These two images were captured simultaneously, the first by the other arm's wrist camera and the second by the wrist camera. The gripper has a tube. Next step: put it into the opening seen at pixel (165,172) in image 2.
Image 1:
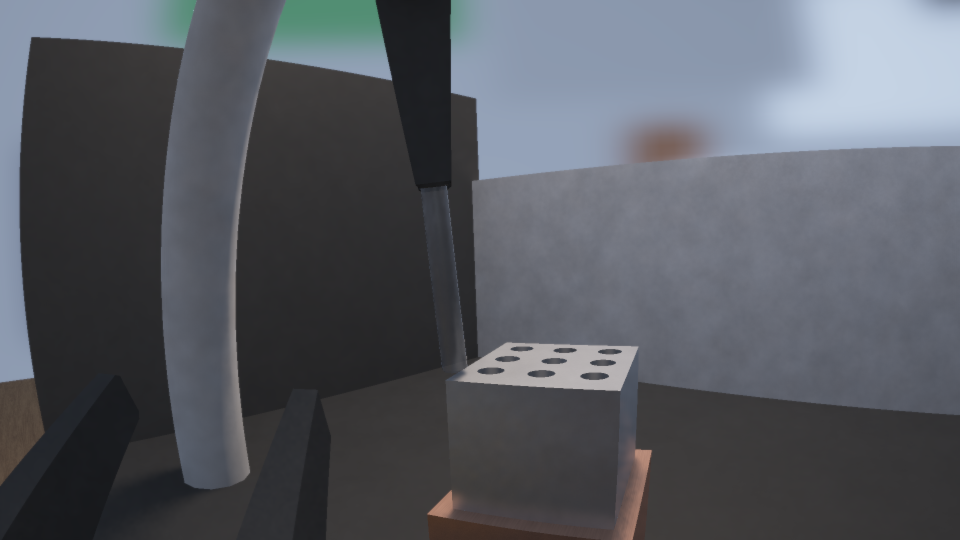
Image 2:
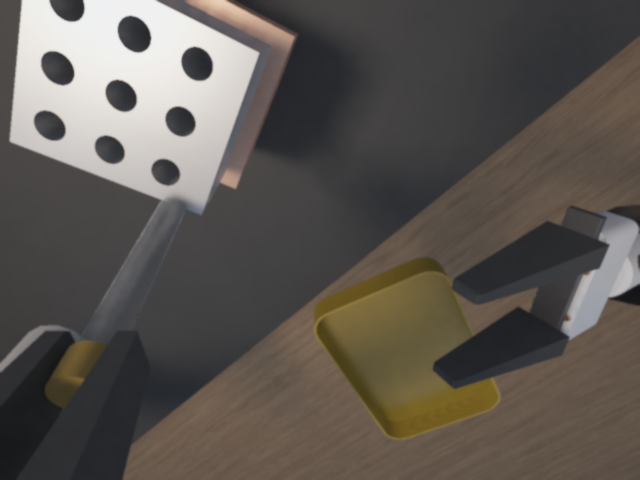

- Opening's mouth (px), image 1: [490, 370]
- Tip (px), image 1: [455, 369]
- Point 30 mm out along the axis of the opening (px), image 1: [488, 310]
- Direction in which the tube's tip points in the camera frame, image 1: [0.11, 0.99, 0.12]
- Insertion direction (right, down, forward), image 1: [0.04, 1.00, 0.07]
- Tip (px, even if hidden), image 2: [172, 207]
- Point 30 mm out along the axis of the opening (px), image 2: [141, 196]
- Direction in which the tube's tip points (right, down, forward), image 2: [-0.07, -0.55, 0.83]
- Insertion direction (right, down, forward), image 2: [-0.03, -0.48, 0.88]
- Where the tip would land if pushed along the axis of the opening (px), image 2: [173, 206]
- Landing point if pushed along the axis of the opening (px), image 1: [455, 372]
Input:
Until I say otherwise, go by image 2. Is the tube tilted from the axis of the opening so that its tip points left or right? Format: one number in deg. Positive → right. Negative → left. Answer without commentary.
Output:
-2
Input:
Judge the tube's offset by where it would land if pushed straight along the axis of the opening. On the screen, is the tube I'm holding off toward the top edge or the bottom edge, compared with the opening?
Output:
bottom
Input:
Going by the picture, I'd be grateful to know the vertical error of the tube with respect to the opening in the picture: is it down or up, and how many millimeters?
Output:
Down, 17 mm
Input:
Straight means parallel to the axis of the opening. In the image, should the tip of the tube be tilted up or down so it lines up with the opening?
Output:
down
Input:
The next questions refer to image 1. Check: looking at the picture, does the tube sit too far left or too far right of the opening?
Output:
Too far left
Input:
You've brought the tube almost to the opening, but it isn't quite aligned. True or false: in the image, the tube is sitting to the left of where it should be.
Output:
True
